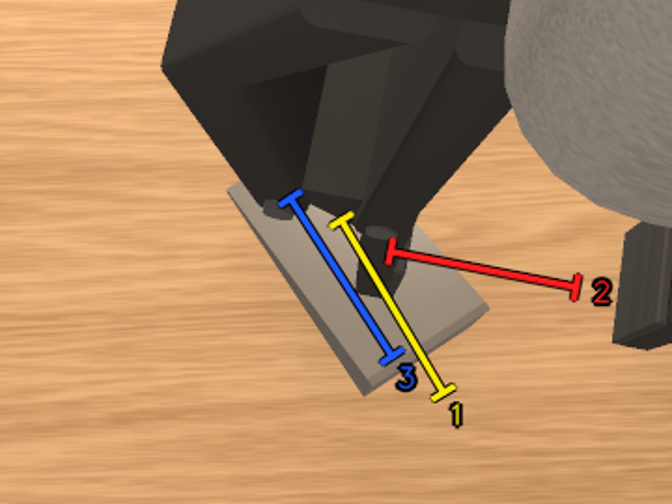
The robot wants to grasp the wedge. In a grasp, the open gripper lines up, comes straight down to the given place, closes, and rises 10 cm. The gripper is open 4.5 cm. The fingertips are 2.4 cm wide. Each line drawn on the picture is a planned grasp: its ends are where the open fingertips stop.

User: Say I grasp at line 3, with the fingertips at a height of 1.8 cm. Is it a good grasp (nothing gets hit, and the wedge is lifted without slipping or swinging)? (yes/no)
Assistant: no
